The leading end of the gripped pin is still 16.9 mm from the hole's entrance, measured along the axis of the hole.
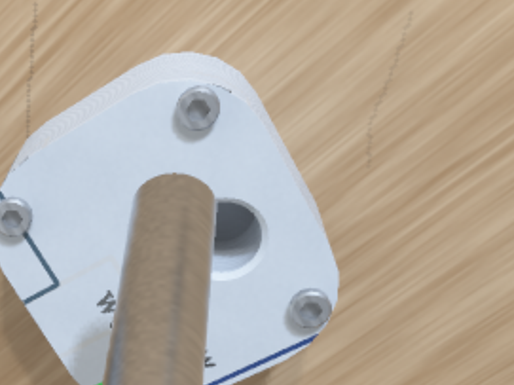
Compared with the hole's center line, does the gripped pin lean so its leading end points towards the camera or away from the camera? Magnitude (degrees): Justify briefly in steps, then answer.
Leading end at [174, 201]
20 mm back along its center line: [159, 325]
If it were straight, that would be at [171, 267]
The difference has a component of 61.7 px away from the camera
At about 9.7 px/mm, that's 61.7 / 9.7 = 6.4 mm
Its rear end leans asin(6.4 / 20) = 19° that way, so its leading end points towards the camera
=> Towards, 19 deg
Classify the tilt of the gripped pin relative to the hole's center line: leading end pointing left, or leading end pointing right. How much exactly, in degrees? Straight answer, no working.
Right, 4 deg
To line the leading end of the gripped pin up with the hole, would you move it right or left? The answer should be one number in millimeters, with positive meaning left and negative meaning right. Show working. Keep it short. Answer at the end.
Leading end at [174, 201], hole at [223, 239]
Gap along the axis ≈ 16.9 mm
Pushed straight in, it lands at [176, 159]
Its miss has a component of 44.7 px left
Scale that way ≈ 8.3 px/mm
Offset = 44.7 / 8.3 = 5.4 mm
=> -5.4
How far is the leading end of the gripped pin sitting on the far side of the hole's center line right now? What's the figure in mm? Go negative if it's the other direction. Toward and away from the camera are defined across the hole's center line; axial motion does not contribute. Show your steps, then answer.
Leading end at [174, 201], hole at [223, 239]
Gap along the axis ≈ 16.9 mm
Pushed straight in, it lands at [176, 159]
Its miss has a component of 84.3 px towards the camera
Scale that way ≈ 7.74 px/mm
Offset = 84.3 / 7.74 = 10.9 mm
=> -10.9
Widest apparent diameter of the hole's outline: 78 px
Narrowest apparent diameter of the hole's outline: 70 px
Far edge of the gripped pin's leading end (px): [176, 226]
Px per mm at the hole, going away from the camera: 7.5
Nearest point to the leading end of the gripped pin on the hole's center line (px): [227, 290]
